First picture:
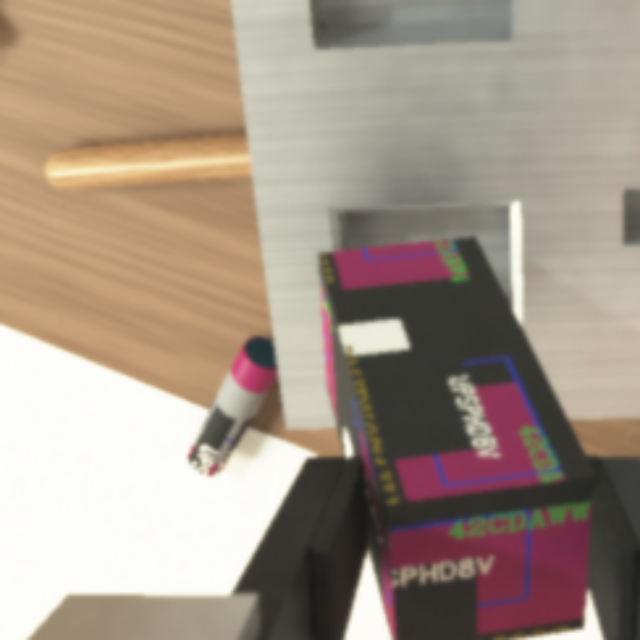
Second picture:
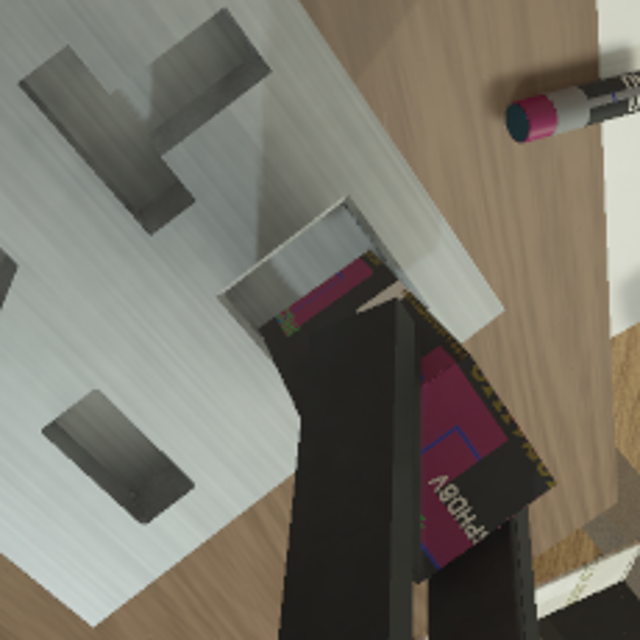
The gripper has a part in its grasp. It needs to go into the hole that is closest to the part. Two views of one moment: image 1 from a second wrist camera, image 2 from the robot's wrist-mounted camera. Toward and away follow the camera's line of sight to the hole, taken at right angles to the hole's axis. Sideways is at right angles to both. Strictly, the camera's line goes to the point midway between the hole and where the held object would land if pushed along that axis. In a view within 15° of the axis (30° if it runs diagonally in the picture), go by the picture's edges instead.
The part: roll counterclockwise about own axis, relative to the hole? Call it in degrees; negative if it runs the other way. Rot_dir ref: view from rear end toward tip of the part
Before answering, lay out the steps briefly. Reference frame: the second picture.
Across its tip, its midline runs from (296, 379) to (405, 302)
Matched to the hole, that would run from (298, 381) to (404, 300)
So it's rolled about 2° clockwise
So: -2
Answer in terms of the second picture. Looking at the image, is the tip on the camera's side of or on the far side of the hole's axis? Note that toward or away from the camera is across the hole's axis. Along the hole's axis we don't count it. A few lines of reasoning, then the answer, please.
The second picture: tip at (351, 340), hole at (326, 301)
The first picture: tip at (399, 313), hole at (428, 287)
Let g be the gap along the axis, d the offset away from the second picture's camera, and s the offset to the right in the second picture
s ≈ -0.4 mm
In the second picture it looks 7.8 mm out along the axis: 0.51 g + 0.86 d = 7.8
In the first picture it looks -4.0 mm across the axis (right is positive): -1.0 d + 0.07 s = -4.0
Solving: g = 8.6 mm, d = 4.0 mm
So: far side
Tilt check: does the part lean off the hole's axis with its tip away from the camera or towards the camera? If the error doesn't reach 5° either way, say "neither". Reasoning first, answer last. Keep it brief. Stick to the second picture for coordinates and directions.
Tip at (351, 340)
50 mm back along its center line: (425, 448)
If it were straight, that would be at (467, 501)
The difference has a component of 61.8 px towards the camera
At about 5.71 px/mm, that's 61.8 / 5.71 = 10.8 mm
Its rear end leans asin(10.8 / 50) = 12° that way, so its tip points away from the camera
So: away
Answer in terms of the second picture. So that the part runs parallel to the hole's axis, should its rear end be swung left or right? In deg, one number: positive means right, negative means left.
0
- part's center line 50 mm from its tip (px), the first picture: (475, 523)
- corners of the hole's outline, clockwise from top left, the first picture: (337, 215), (511, 208), (515, 356), (352, 362)
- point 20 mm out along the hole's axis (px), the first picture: (425, 358)
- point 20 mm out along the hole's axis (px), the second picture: (364, 353)
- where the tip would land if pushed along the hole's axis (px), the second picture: (336, 319)
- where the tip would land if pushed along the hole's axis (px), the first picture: (401, 285)
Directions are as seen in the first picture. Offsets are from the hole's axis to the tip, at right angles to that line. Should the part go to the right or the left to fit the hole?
It should go to the right.
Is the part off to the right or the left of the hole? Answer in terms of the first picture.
It's off to the left.
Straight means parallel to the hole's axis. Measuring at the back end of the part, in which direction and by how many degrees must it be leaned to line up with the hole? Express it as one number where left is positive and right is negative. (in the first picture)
+12°
